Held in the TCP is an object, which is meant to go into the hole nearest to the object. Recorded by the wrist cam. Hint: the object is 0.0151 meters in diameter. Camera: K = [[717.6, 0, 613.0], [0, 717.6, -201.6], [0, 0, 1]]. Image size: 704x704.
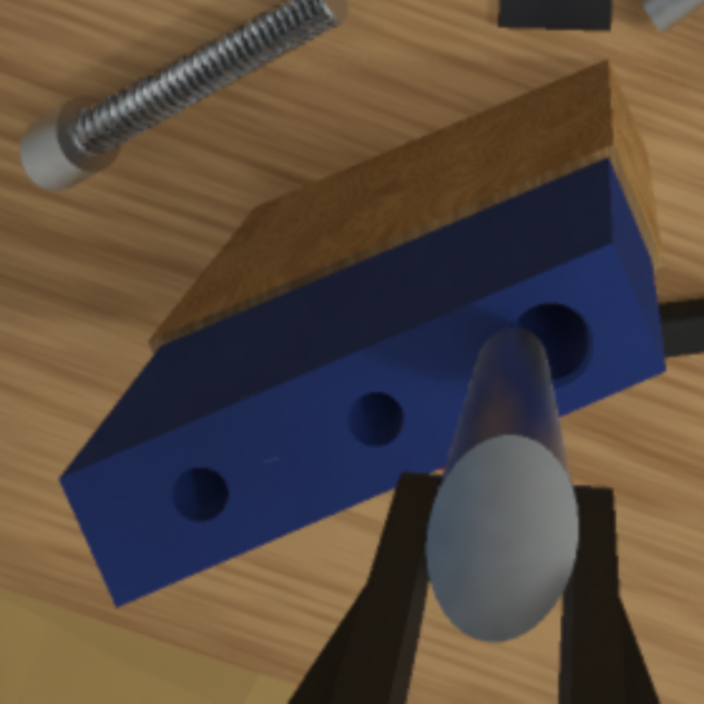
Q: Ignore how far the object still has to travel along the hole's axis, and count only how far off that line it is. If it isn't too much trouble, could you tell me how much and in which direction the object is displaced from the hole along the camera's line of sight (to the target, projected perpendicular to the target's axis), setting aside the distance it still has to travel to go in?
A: 1.1 mm away from the camera

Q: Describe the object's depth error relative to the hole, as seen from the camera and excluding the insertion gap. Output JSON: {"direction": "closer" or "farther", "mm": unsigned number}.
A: {"direction": "farther", "mm": 1.1}

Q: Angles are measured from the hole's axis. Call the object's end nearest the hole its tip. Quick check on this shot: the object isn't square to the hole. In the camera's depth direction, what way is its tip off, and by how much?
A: Away from the camera, 32°

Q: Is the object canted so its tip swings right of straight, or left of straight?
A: Left

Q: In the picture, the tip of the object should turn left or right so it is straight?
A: right

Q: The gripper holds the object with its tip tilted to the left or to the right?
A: The tip is tilted to the left.

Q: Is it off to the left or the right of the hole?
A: left
